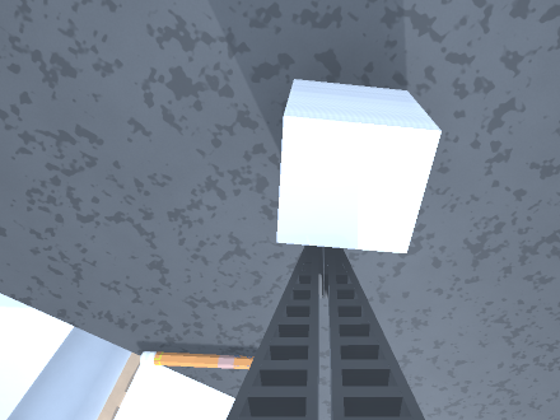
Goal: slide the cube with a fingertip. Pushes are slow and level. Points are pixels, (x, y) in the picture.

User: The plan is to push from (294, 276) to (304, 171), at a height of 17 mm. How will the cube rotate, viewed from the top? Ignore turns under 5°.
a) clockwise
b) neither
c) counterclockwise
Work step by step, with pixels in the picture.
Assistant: In the picture, it goes mostly up.
The center of mass is at (346, 160). Projected to the push's height, it's at (345, 153).
The push's line passes left of the center of mass.
Pushing up, left of the center of mass, turns it clockwise.
Answer: a
